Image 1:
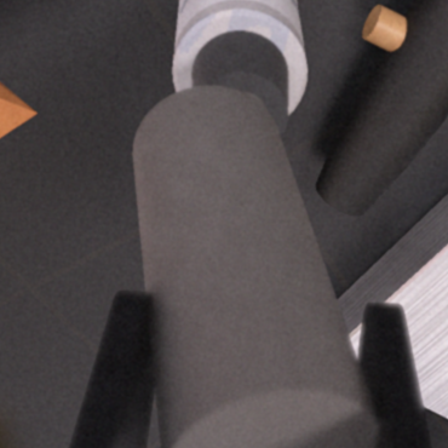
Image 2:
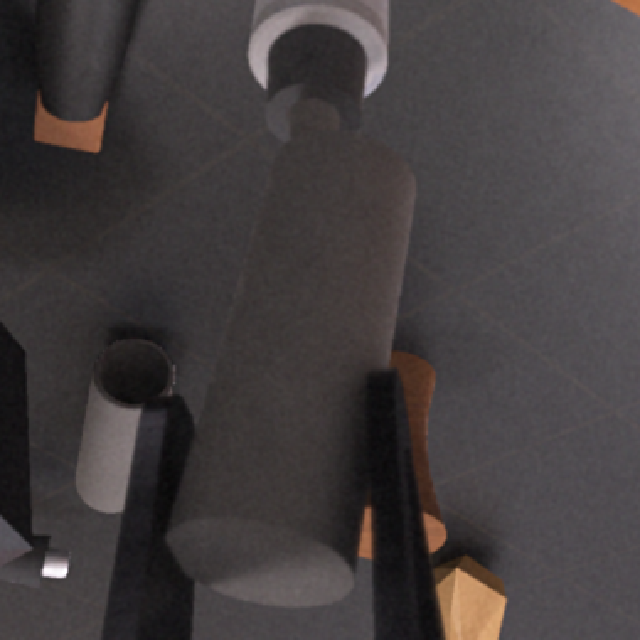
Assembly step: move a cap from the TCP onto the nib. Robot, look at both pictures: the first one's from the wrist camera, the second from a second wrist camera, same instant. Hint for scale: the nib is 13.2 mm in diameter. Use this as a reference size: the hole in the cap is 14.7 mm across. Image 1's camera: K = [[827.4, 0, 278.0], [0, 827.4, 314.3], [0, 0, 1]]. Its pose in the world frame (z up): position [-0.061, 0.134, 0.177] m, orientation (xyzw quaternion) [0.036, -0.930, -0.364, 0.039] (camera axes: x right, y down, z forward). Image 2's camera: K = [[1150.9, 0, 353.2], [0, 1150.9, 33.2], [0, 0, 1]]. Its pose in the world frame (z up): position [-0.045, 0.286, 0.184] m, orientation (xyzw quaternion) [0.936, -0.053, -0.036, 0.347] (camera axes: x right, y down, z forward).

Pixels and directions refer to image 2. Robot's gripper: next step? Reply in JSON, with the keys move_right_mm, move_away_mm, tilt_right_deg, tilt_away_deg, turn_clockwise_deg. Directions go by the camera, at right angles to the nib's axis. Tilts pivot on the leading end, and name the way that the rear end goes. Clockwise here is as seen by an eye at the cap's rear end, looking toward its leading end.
{"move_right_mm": -4.2, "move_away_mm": 0.2, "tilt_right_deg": 7, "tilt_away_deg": -2, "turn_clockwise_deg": 0}
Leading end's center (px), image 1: x=207, y=152
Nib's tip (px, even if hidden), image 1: x=242, y=144
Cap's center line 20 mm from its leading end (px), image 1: x=230, y=259
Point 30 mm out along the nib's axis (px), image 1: x=247, y=314
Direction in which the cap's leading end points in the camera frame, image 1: [-0.18, -0.67, 0.72]
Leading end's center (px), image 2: x=344, y=178
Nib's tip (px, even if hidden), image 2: x=309, y=158
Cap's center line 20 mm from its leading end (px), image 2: x=312, y=322
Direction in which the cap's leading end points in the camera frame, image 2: [0.16, -0.66, 0.73]
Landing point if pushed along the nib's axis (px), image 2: x=344, y=159
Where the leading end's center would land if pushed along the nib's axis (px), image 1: x=207, y=138
